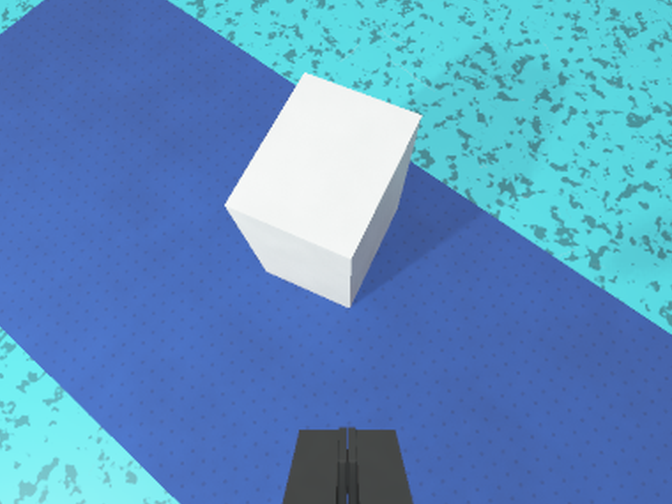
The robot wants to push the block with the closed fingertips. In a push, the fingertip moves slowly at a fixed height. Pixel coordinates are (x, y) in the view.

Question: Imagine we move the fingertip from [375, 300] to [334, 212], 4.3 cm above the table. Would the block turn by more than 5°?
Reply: Yes.
